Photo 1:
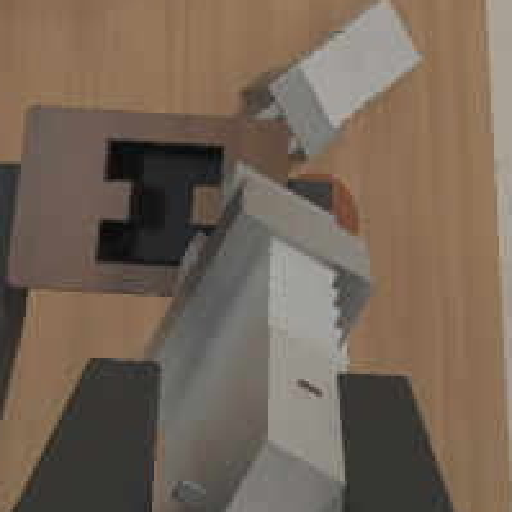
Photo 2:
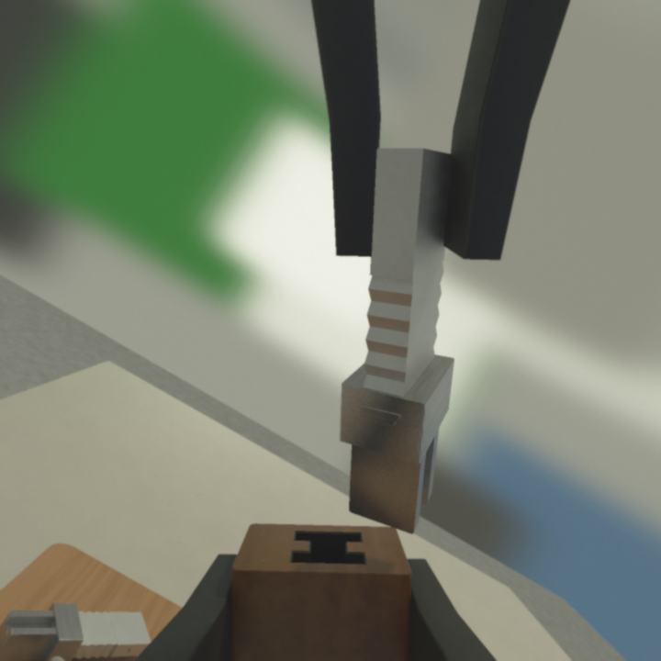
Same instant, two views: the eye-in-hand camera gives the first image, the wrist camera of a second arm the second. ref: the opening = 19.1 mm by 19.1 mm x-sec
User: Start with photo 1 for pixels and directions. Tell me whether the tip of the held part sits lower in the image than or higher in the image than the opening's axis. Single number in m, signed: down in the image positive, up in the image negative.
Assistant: 0.005
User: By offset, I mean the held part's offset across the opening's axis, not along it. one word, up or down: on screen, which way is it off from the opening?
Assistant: down
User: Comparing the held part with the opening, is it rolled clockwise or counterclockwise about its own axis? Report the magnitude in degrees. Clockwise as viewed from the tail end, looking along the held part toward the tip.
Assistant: 26° clockwise
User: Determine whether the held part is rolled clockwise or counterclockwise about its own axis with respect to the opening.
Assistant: clockwise
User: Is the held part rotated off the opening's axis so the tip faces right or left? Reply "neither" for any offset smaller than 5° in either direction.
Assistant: neither
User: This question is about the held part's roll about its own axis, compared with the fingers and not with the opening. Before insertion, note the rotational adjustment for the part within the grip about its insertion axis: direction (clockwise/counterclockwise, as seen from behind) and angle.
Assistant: Counterclockwise, 26°
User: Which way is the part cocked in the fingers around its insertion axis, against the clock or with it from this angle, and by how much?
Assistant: With the clock, 26°
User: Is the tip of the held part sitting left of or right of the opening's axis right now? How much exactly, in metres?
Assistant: 0.017 m right
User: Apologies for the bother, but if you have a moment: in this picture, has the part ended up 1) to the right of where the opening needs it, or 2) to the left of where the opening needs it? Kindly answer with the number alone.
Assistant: 1
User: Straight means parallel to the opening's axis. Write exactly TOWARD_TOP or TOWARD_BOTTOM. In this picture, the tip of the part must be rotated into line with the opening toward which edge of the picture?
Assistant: TOWARD_BOTTOM
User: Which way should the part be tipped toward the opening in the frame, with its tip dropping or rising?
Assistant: dropping
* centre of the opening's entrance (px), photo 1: (160, 203)
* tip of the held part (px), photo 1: (258, 235)
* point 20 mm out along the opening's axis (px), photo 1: (151, 200)
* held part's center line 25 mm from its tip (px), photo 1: (254, 299)
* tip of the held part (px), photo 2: (391, 503)
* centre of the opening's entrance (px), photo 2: (328, 546)
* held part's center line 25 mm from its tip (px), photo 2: (397, 423)
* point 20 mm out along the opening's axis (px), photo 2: (330, 474)
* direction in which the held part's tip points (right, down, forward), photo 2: [-0.02, 0.95, 0.32]
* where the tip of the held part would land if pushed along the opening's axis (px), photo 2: (390, 554)
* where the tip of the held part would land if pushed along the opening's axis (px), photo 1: (258, 235)
